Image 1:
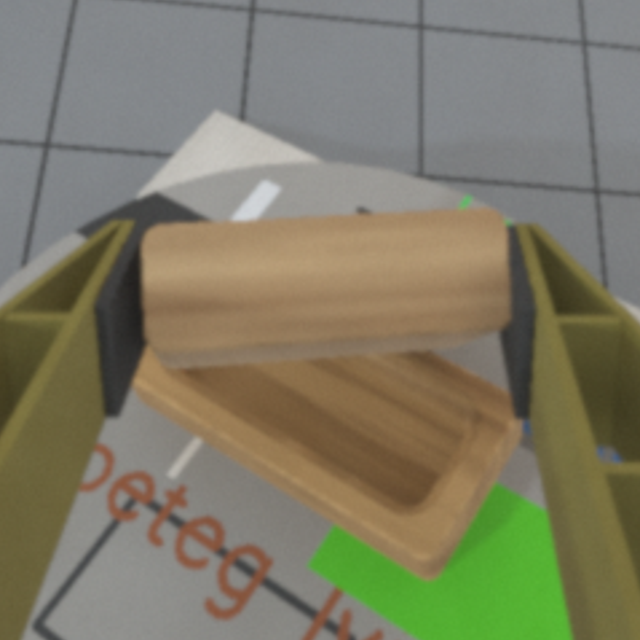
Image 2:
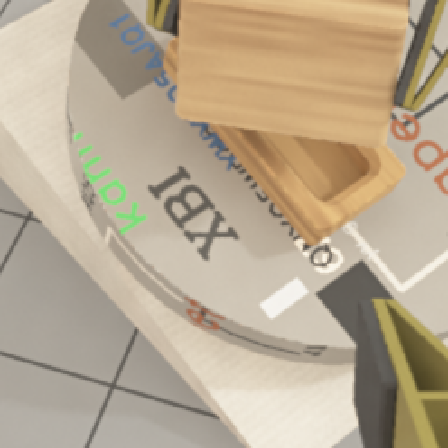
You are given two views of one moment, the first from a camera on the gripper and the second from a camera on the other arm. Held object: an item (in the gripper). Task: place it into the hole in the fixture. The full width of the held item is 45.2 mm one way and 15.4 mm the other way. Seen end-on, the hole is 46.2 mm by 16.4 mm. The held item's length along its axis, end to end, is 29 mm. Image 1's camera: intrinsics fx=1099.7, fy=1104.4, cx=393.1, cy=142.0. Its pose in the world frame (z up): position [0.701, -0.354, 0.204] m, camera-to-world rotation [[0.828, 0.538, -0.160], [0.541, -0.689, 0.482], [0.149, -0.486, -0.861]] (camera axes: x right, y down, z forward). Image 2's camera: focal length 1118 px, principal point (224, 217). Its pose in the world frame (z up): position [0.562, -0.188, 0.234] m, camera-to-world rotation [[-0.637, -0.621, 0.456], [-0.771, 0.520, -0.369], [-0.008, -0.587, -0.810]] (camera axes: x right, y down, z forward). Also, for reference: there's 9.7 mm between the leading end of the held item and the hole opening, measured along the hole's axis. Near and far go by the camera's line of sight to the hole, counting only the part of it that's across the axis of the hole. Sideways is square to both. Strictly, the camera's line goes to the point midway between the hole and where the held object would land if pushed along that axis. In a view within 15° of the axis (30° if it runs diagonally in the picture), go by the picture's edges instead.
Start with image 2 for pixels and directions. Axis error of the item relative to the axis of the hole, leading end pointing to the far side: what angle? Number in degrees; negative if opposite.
-23
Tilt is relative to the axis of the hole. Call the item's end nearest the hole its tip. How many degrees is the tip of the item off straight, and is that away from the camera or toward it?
23°, toward the camera
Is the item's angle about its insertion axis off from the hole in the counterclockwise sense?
Yes.
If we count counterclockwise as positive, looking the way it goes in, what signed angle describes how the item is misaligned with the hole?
38°
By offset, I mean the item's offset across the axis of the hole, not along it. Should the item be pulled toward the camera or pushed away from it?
pushed
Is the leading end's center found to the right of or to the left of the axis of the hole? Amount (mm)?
0.0 mm
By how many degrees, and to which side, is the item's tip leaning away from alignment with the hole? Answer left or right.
16 degrees, right
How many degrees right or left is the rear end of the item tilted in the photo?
16° left.
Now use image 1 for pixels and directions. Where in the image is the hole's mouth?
(315, 384)
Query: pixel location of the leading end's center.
(312, 305)
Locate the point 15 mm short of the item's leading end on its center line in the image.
(321, 292)
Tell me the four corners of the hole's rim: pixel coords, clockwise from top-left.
(229, 278), (475, 412), (415, 509), (164, 357)
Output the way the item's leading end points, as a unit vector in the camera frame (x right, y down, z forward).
[-0.15, 0.26, 0.95]
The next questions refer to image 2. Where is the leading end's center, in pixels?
(283, 114)
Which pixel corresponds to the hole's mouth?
(286, 106)
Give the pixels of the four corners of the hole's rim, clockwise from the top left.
(197, 49), (251, 16), (377, 165), (324, 202)
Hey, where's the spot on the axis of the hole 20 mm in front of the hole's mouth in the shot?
(308, 62)
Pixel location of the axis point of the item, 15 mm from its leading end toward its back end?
(289, 55)
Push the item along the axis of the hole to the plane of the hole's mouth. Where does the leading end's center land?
(273, 134)
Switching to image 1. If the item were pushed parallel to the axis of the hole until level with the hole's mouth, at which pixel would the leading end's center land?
(322, 337)
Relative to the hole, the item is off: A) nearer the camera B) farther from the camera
B
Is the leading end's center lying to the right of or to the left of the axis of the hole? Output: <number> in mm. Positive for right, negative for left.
3.3
